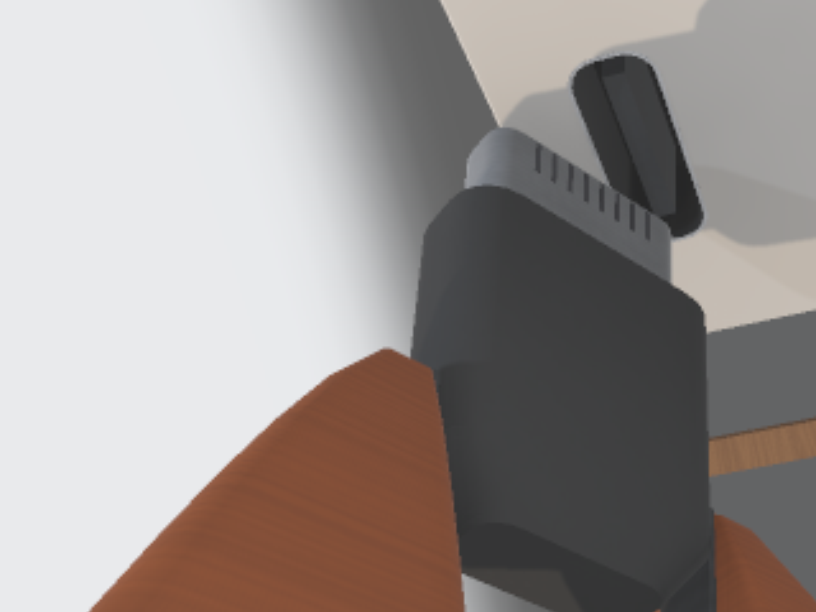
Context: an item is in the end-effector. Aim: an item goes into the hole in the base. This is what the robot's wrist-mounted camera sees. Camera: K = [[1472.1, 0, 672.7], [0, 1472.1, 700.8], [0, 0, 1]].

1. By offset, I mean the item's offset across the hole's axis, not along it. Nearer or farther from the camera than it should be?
farther

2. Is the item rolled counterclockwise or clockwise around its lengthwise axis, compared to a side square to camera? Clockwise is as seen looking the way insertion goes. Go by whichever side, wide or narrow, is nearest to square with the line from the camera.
Clockwise

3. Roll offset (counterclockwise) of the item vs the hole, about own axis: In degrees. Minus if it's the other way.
+35

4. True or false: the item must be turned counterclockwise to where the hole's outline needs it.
False

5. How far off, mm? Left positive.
6.1 mm

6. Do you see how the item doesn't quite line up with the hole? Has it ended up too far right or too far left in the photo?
It's ended up too far left.

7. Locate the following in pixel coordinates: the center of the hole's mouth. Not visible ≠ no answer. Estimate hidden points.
(640, 154)

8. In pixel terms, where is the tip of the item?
(572, 199)

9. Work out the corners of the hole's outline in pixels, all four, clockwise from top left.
(563, 69), (647, 47), (709, 230), (635, 247)

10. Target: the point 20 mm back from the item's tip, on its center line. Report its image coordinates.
(565, 365)

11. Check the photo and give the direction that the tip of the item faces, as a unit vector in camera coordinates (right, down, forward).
[-0.01, -0.86, 0.50]

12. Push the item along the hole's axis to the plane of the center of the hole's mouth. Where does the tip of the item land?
(573, 173)
